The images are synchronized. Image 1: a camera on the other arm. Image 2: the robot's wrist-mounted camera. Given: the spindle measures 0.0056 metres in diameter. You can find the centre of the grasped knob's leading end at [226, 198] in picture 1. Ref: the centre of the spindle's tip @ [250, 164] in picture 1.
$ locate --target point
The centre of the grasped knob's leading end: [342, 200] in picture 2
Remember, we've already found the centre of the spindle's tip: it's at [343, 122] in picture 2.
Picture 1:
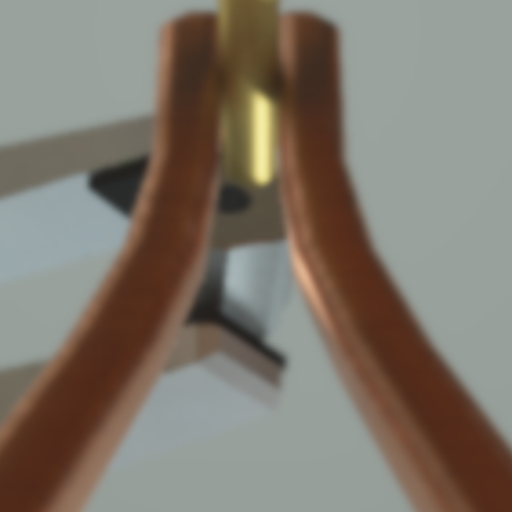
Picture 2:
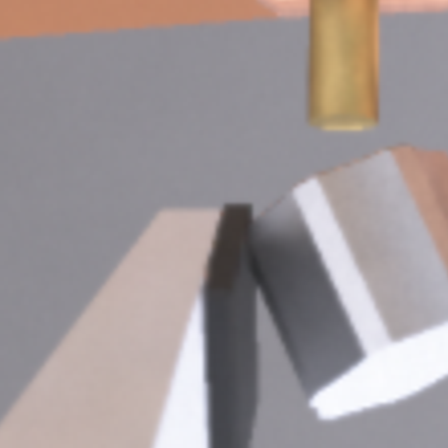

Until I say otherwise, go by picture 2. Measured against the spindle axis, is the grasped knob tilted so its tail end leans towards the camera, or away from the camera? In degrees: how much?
8° towards

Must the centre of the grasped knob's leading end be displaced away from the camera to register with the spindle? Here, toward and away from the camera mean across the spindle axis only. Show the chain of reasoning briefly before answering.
Picture 2: leading end at [342, 200], spindle at [343, 122]
Picture 1: leading end at [226, 198], spindle at [250, 164]
Let g be the gap along the axis, d the offset away from picture 2's camera, and s the offset to the right in picture 2
s ≈ 0.0 mm
In picture 2 it looks 6.1 mm out along the axis: 0.97 g + 0.23 d = 6.1
In picture 1 it looks -2.7 mm across the axis (right is positive): 1.0 d + 0.04 s = -2.7
Solving: g = 6.9 mm, d = -2.7 mm
Final answer: Yes

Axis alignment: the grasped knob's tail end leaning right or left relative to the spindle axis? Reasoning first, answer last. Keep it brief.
Leading end at [342, 200]
10 mm back along its center line: [394, 313]
If it were straight, that would be at [342, 327]
The difference has a component of 51.8 px right
At about 12.98 px/mm, that's 51.8 / 12.98 = 4.0 mm
Its tail end leans asin(4.0 / 10) = 24° that way, so its leading end points left
Final answer: Right

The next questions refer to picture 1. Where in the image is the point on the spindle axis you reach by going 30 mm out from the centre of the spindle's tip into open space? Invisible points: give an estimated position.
[251, 289]

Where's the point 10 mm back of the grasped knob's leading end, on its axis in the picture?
[217, 267]

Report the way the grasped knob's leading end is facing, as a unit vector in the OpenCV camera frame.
[0.12, -0.88, -0.46]

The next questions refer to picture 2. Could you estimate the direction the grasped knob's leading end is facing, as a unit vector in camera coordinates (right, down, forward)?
[-0.41, -0.86, 0.29]

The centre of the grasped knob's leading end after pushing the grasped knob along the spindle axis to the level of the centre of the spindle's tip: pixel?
[343, 114]

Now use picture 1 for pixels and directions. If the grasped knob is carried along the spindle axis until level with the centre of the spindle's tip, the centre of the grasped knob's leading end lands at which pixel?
[224, 165]
